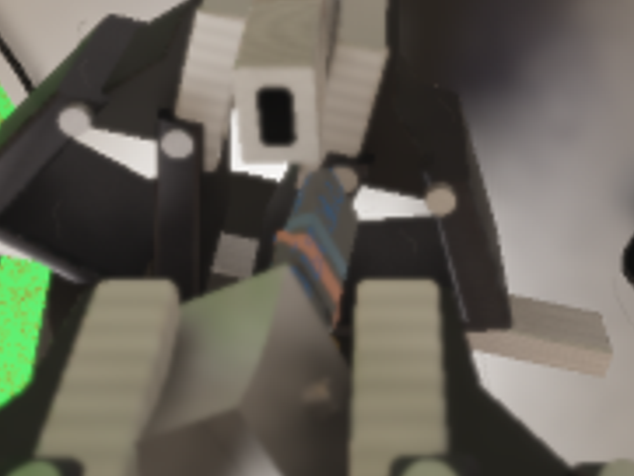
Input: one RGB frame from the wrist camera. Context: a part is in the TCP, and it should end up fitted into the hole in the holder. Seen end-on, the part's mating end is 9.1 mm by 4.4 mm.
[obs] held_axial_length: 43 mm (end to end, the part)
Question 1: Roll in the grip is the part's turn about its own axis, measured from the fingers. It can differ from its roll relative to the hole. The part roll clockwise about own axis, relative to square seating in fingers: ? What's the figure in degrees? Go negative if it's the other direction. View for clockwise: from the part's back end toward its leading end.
-28
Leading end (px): (332, 197)
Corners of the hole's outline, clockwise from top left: (254, 86), (293, 85), (297, 146), (260, 147)

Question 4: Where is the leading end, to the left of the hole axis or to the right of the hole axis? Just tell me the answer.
Right

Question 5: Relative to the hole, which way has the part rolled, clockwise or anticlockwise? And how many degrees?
Anticlockwise, 27°

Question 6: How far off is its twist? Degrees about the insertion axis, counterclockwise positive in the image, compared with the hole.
+27
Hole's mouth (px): (276, 117)
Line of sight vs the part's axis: 37°

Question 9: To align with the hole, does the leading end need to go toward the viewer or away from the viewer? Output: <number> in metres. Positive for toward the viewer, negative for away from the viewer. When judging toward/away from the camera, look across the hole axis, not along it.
0.0103

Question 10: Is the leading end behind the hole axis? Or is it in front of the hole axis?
Behind

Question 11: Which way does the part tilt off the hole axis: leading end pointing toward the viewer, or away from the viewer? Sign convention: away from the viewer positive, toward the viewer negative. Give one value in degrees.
7

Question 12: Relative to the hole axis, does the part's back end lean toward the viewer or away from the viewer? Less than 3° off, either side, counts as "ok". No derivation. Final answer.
Toward
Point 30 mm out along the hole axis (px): (238, 329)
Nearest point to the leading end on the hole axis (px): (274, 127)
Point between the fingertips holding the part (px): (272, 363)

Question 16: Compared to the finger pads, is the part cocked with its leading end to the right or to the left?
Right
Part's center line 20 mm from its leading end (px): (295, 315)
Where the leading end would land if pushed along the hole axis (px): (333, 186)

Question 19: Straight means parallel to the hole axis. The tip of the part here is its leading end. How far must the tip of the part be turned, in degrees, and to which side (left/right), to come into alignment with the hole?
9 degrees, left
